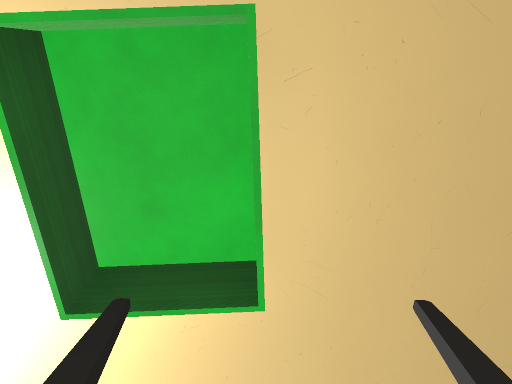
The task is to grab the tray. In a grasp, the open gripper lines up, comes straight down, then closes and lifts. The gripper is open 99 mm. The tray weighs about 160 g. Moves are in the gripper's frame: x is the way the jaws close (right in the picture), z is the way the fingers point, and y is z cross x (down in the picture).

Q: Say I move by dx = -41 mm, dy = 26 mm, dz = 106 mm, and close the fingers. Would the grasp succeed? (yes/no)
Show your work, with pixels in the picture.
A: Open fingertips: (123, 224) and (273, 226)
Their height above the table: 17 mm
Way in: clear.
The fingers overlap it by 35 mm from their tips.
Width at the pads: 4 mm
Once gripped, the pads press on it about 5° from head-on.
Weight: about 160 g
Center of mass: (157, 168), 75 mm horizontally from the middle of where it's gripped
The pads can hold that.
Answer: yes

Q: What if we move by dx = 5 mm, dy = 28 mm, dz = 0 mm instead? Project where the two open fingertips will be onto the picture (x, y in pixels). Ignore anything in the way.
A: (152, 363) and (412, 363)

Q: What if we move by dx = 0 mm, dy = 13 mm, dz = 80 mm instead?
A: (176, 226) and (348, 229)
